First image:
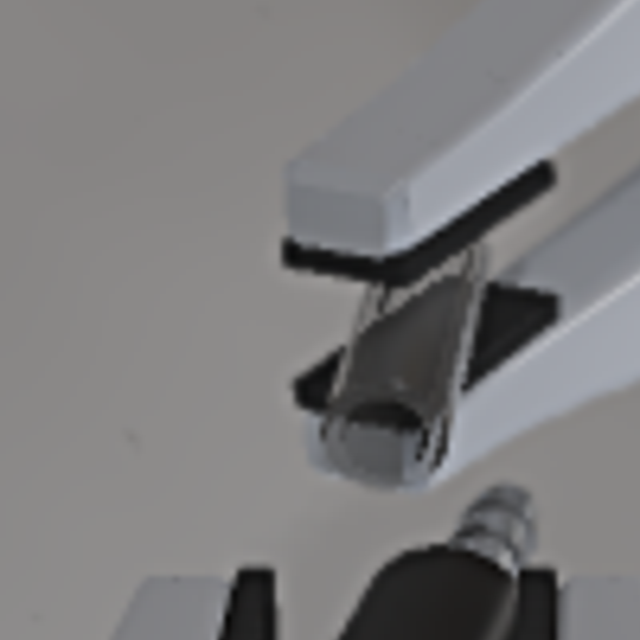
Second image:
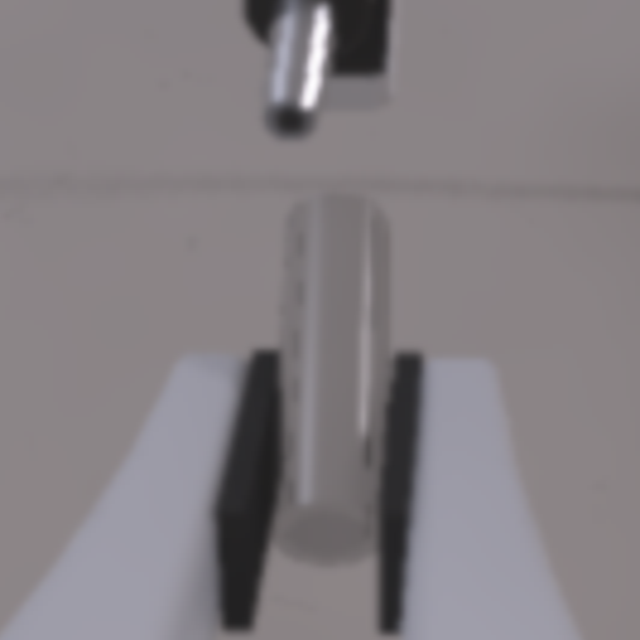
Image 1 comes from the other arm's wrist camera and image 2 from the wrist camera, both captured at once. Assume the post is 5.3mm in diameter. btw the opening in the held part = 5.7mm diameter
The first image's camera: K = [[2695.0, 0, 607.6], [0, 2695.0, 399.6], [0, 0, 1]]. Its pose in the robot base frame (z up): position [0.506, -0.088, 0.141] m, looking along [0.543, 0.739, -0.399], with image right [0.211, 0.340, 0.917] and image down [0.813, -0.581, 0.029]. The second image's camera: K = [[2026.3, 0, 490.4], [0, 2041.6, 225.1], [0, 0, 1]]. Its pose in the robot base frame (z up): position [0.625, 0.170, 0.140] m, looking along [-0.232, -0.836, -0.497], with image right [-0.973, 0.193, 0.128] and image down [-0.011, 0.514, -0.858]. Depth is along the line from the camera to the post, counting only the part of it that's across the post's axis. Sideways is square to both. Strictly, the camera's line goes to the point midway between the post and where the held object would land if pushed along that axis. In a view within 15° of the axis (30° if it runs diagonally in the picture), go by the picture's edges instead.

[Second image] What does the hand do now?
Tilt the held part's rear end 3.8° to the left and 7.3° nearer to the camera, pivoting on its leading end. Move the held part 4.8 mm to the left and 7.9 mm nearer to the camera. Then slide it straight on.

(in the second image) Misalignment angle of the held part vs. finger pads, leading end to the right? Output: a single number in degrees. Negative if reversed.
-2.2
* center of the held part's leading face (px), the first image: (384, 438)
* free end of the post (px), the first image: (508, 512)
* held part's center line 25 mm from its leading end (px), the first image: (429, 275)
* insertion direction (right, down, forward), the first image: [-0.19, 0.41, -0.89]
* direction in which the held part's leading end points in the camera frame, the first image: [-0.06, 0.46, -0.89]
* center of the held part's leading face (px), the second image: (337, 225)
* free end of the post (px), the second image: (289, 120)
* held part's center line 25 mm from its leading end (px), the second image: (329, 491)
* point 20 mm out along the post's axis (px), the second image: (262, 298)
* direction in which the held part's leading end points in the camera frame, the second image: [-0.02, -0.75, 0.66]
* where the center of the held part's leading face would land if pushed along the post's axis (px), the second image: (340, 206)
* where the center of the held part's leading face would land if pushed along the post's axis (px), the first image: (374, 453)

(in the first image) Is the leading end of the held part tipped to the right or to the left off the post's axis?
right

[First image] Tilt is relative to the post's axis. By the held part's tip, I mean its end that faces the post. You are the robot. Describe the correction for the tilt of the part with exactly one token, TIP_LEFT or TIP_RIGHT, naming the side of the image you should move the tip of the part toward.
TIP_LEFT

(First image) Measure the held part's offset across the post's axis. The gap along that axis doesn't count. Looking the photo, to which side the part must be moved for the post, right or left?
Right

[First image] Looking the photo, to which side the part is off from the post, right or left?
Left
